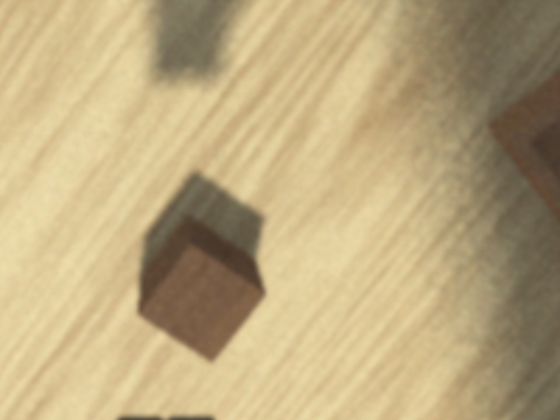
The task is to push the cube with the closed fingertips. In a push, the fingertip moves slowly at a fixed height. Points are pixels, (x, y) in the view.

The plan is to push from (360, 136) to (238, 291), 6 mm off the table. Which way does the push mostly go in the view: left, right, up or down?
down

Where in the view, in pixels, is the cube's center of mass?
(199, 286)

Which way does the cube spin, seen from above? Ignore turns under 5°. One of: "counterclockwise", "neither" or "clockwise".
clockwise
